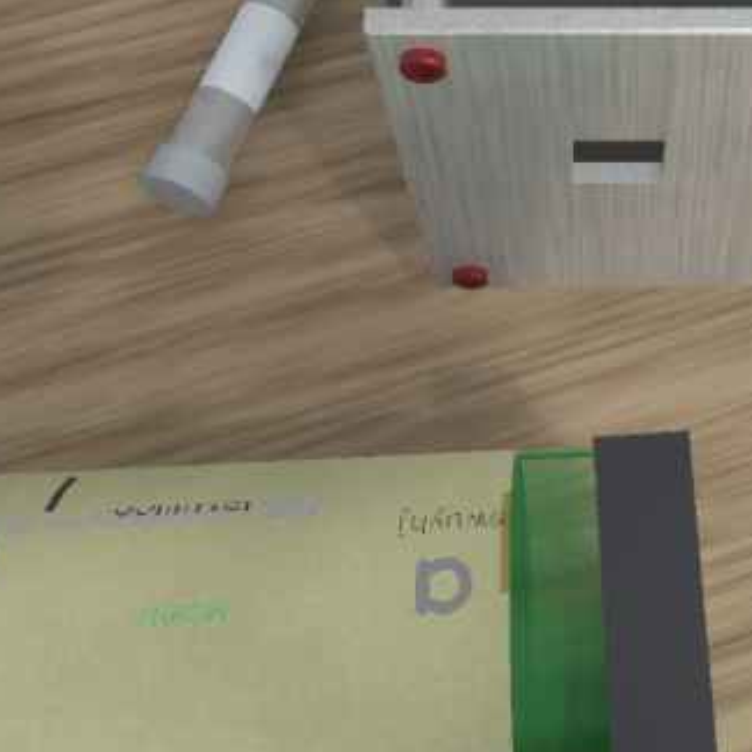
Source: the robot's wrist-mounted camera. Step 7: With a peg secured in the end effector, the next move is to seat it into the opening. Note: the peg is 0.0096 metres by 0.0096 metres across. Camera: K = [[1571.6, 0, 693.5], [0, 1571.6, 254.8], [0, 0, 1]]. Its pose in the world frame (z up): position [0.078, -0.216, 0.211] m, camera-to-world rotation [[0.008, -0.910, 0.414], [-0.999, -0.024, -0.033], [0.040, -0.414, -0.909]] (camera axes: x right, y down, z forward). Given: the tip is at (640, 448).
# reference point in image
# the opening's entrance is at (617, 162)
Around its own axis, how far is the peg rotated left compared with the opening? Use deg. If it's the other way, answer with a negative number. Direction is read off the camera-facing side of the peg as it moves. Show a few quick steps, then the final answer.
Across its tip, its midline runs from (593, 452) to (687, 445)
Matched to the opening, that would run from (593, 452) to (687, 445)
So it's rolled about 0°
Final answer: 0

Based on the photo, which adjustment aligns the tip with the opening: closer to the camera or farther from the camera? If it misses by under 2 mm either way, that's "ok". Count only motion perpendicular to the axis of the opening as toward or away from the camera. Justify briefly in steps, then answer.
Tip at (640, 448), opening at (617, 162)
Gap along the axis ≈ 39.1 mm
Pushed straight in, it lands at (635, 116)
Its miss has a component of 45.8 px closer to the camera
Scale that way ≈ 4.14 px/mm
Offset = 45.8 / 4.14 = 11.1 mm
Final answer: farther

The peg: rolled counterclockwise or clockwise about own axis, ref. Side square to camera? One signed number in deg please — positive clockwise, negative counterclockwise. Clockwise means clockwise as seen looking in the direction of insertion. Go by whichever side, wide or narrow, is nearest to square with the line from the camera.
+2

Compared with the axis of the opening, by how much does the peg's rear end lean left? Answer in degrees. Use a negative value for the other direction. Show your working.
Tip at (640, 448)
20 mm back along its center line: (655, 644)
If it were straight, that would be at (643, 646)
The difference has a component of 11.8 px right
At about 10.27 px/mm, that's 11.8 / 10.27 = 1.1 mm
Its rear end leans asin(1.1 / 20) = 3° that way, so its tip points left
Final answer: -3

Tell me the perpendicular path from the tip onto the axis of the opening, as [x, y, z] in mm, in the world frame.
[-0.1, 2.1, -11.1]

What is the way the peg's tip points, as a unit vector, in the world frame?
[1.00, 0.09, -0.02]

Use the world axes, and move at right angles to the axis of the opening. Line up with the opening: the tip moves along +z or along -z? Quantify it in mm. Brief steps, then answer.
Move right ≈ -2.2 mm, along [0.04, -1.00, 0.01]
Move farther from the camera ≈ 11.1 mm, along [0.00, -0.01, -1.00]
z: -2.2 × 0.01 + 11.1 × -1.0 = -11.1 mm
Final answer: -z, 11.1 mm

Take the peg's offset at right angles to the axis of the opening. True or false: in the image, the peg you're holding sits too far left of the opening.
False

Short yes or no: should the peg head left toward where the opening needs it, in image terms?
Yes

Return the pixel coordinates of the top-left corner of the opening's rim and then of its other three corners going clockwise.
(570, 140), (664, 140), (662, 183), (573, 183)
